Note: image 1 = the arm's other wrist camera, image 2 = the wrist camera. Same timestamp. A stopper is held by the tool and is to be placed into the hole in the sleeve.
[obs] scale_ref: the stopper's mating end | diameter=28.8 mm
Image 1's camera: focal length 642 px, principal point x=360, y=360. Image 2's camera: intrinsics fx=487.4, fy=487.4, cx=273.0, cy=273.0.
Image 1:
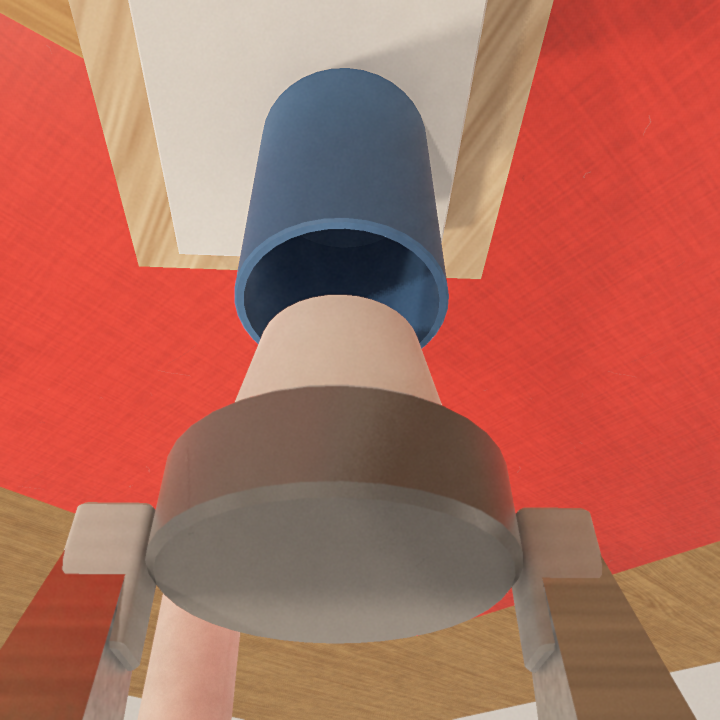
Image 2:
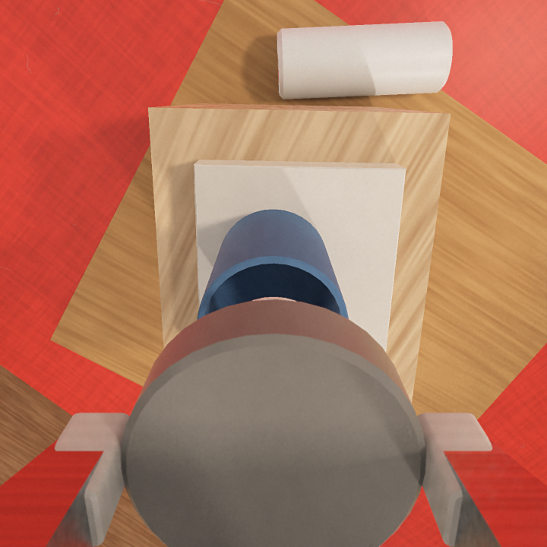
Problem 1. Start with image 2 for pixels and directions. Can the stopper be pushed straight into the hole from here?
Yes. It's lined up and straight, so guide it straight in.
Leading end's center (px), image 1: x=339, y=352
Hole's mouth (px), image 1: x=341, y=307
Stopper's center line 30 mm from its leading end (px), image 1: x=336, y=552
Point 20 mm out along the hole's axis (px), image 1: x=339, y=413
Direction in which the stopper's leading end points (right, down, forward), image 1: [-0.01, -0.75, 0.66]
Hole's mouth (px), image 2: x=272, y=329
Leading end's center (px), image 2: x=273, y=350
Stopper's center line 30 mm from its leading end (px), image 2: x=273, y=456
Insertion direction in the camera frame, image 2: [0.00, -0.34, 0.94]
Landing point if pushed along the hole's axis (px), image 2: x=273, y=329
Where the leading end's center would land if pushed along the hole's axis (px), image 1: x=340, y=307
